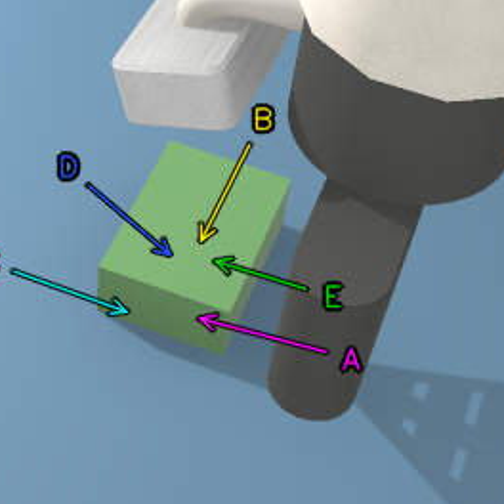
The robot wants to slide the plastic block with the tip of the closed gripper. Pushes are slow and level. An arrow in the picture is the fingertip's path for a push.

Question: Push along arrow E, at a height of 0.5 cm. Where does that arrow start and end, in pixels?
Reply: From (306, 289) to (215, 261)

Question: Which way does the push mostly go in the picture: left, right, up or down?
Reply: left

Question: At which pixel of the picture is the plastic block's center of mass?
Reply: (195, 244)

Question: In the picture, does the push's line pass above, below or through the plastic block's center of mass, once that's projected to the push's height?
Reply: Through it

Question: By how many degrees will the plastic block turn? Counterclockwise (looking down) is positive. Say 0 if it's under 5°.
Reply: 0
